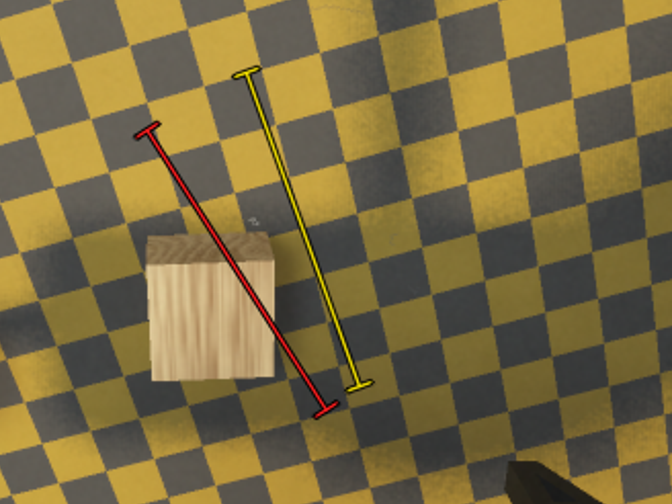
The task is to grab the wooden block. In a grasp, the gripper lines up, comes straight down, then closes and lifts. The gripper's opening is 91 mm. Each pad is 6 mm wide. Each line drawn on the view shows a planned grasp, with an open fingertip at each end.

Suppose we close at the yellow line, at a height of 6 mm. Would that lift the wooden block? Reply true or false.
false
